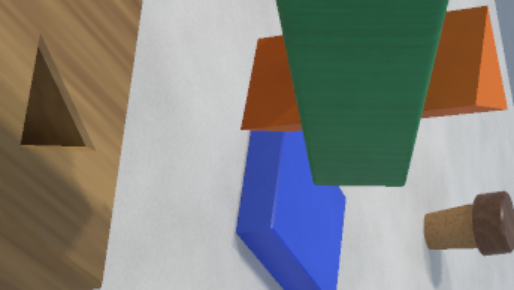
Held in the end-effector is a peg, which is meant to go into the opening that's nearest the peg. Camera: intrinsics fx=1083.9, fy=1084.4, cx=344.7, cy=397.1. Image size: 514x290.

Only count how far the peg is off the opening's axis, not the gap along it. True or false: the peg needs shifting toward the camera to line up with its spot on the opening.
True

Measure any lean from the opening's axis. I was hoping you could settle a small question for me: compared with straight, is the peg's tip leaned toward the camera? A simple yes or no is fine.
No

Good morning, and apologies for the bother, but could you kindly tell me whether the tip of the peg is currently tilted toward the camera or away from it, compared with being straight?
Away

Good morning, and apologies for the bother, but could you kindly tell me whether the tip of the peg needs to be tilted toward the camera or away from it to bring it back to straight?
Toward

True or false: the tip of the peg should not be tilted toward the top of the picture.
True

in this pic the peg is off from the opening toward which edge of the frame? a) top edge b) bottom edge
b

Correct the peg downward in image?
No
